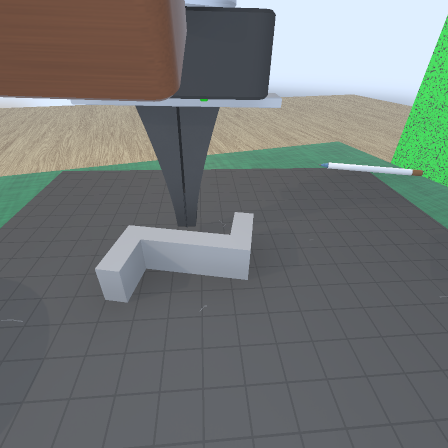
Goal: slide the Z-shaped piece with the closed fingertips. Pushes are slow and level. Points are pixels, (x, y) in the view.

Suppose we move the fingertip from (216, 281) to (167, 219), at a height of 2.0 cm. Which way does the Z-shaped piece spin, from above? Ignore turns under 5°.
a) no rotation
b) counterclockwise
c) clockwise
b
